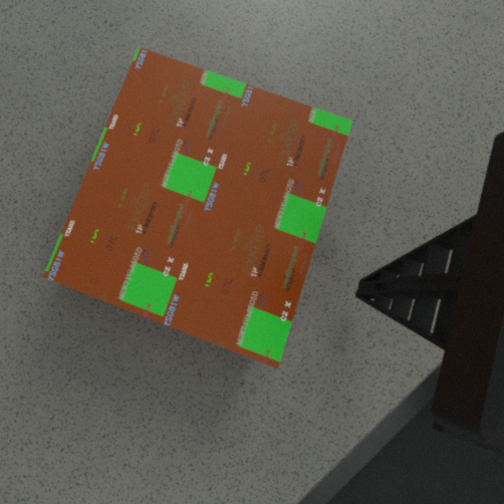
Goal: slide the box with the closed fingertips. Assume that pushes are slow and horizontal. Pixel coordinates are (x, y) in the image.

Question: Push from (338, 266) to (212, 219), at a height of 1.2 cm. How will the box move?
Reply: It slides along with almost no turn.
